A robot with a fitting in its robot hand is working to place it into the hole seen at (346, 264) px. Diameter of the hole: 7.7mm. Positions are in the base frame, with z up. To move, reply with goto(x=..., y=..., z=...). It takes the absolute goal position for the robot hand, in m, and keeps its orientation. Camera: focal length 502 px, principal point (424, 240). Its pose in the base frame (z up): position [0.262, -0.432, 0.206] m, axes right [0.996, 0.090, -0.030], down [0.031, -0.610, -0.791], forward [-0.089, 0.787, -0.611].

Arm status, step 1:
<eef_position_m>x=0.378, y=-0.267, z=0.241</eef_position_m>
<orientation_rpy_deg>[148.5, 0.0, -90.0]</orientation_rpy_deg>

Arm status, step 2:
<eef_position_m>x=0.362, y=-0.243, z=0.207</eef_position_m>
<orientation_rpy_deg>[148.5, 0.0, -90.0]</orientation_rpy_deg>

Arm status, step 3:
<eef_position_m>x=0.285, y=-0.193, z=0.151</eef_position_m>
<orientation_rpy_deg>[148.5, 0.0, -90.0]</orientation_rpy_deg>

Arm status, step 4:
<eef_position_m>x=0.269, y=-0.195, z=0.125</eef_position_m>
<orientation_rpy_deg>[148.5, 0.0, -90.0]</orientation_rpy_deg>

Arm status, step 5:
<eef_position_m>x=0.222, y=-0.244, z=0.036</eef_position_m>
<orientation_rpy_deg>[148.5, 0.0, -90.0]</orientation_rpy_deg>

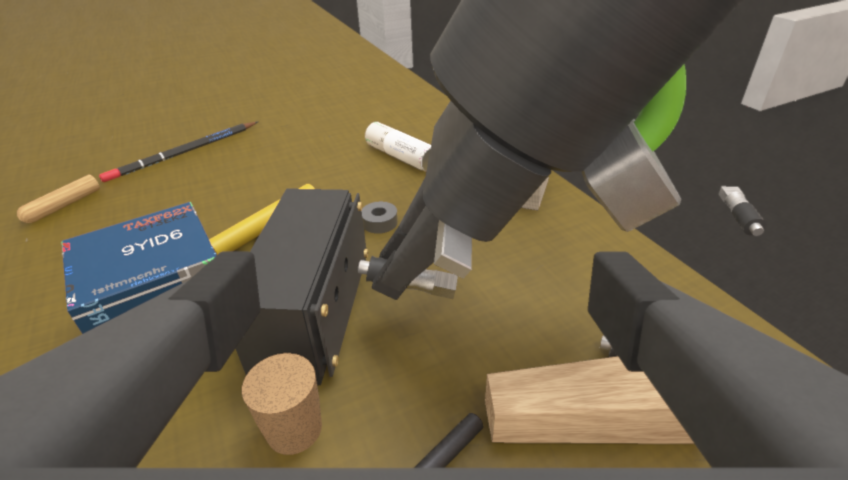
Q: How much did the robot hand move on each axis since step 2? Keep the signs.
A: x=-0.140, y=-0.001, z=-0.171
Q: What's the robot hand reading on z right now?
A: 0.036 m
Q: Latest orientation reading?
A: [148.5, 0.0, -90.0]
